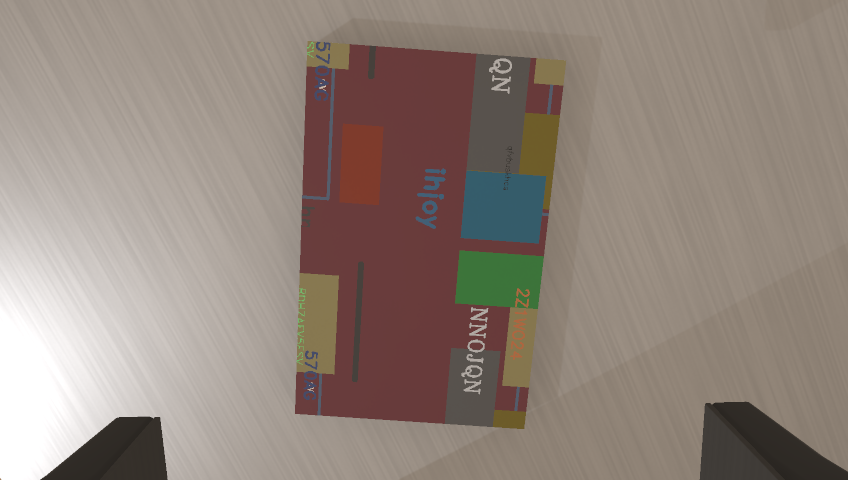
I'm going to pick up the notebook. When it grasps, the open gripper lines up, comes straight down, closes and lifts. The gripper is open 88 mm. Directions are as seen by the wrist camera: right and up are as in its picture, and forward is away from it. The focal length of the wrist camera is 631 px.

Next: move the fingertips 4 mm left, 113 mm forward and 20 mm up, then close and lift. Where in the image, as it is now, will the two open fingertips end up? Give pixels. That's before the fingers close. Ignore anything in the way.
(290, 292) and (546, 285)

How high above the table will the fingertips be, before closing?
7 mm

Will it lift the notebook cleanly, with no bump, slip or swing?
Yes

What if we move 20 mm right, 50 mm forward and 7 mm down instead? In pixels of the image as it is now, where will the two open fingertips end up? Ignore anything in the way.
(332, 419) and (692, 410)

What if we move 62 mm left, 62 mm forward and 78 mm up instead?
(25, 85) and (360, 76)

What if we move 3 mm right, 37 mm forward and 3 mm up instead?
(247, 392) and (641, 383)
